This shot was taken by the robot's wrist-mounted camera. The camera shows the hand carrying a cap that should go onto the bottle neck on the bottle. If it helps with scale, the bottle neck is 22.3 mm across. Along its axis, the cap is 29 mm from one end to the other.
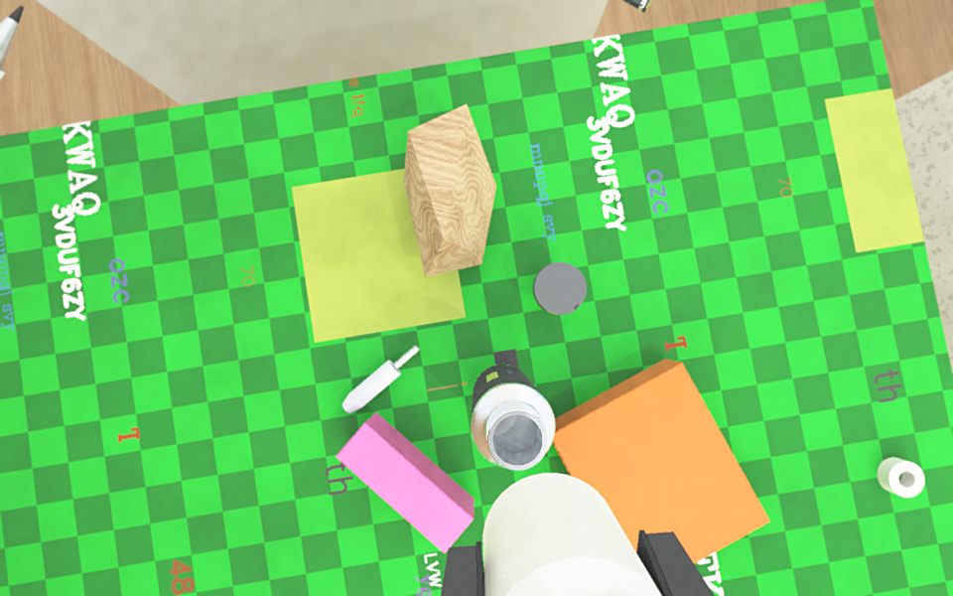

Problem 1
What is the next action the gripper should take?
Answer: Tilt the cap's back end 5 deg closer to the camera, pivoting on its leading end. Move the cap 0.0010 m closer to the camera. Then slide it straight on.
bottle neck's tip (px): [517, 440]
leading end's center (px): [549, 538]
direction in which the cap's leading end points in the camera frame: [0.00, -0.04, 1.00]
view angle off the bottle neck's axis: 15 deg
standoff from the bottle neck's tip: 0.0735 m
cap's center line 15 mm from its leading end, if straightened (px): [563, 579]
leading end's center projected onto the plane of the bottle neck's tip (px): [518, 442]
